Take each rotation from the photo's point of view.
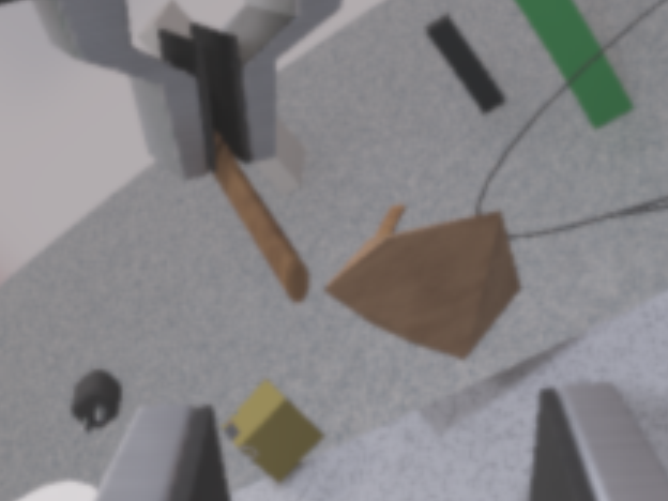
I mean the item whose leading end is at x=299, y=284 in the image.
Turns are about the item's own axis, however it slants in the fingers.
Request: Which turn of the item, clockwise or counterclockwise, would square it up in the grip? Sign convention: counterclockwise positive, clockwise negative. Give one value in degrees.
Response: -11
